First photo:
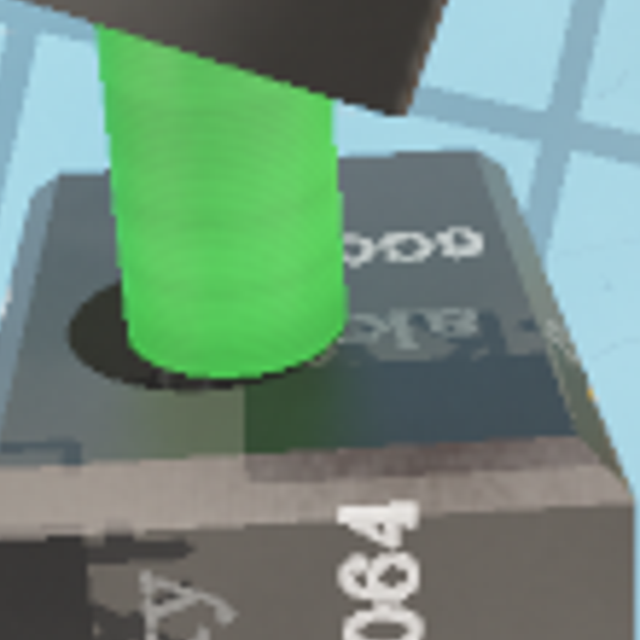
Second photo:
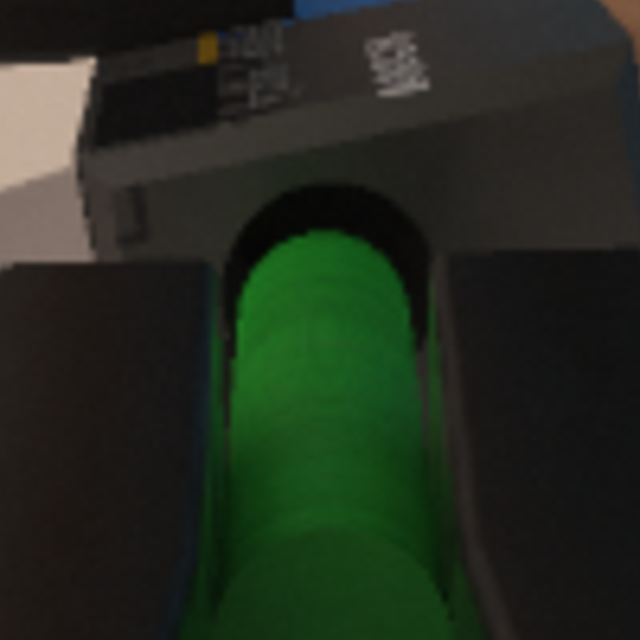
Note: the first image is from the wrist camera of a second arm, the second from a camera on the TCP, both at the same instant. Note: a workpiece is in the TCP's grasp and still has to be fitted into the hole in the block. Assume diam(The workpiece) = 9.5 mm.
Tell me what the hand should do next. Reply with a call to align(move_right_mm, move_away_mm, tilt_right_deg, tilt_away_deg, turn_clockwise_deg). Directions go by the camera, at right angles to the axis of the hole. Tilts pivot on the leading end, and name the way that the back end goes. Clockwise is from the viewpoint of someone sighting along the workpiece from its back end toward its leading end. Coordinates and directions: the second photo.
align(0.6, -1.3, 2, 1, 0)
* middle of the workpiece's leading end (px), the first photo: (236, 318)
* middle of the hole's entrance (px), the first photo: (207, 320)
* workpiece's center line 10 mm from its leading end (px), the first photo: (218, 106)
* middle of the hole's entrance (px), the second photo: (330, 290)
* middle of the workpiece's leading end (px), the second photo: (323, 318)
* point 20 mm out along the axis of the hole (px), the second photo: (354, 454)
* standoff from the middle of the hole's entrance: 0.4 mm
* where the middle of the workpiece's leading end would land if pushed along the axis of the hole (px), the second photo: (323, 315)
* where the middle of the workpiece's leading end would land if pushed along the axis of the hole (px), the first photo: (237, 325)
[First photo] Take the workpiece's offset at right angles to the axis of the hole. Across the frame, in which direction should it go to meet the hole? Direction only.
left
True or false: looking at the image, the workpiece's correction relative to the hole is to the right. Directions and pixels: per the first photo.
False
